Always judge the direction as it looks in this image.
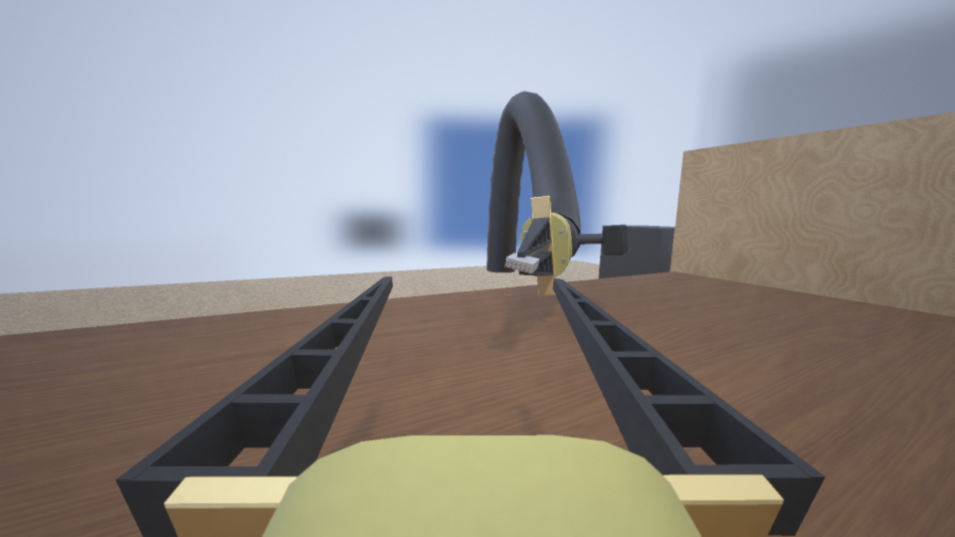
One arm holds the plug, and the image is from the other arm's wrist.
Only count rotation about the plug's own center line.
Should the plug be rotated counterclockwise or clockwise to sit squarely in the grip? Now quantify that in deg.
counterclockwise, 17°
